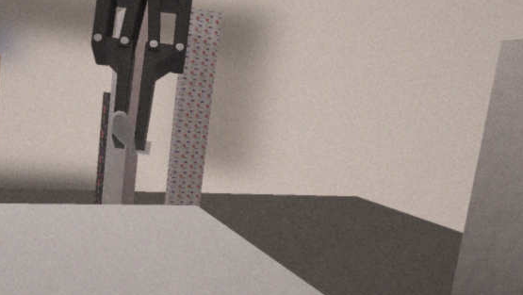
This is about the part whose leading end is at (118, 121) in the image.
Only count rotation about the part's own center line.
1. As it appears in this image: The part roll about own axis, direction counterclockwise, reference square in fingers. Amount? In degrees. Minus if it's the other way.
-4
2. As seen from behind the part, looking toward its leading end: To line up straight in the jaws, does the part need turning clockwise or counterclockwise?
clockwise
